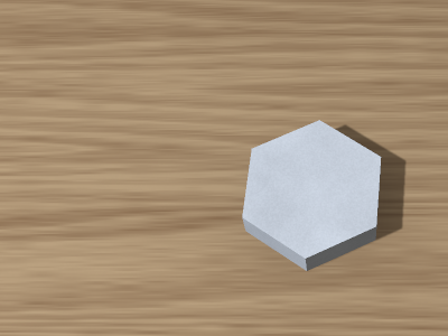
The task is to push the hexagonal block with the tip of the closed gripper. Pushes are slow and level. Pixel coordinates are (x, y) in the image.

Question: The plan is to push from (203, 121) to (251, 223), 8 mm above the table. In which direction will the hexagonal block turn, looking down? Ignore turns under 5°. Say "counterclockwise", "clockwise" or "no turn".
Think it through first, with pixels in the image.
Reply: In the image, it goes mostly down.
The center of mass is at (313, 194).
The push's line passes left of the center of mass.
Pushing down, left of the center of mass, turns it counterclockwise.
Answer: counterclockwise
